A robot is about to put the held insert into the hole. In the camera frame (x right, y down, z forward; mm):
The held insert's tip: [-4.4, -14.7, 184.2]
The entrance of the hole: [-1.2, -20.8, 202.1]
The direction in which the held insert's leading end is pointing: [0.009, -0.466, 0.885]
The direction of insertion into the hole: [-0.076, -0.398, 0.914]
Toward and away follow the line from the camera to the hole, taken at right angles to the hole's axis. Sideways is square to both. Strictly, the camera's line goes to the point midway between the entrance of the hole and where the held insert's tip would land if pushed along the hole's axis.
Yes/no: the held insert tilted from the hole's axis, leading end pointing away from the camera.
No

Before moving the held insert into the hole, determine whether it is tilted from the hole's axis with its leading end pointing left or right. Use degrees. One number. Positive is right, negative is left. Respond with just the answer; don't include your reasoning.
6

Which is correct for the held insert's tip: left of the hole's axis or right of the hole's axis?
Left

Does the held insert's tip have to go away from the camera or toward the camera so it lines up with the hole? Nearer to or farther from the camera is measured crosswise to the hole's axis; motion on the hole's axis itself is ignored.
Away
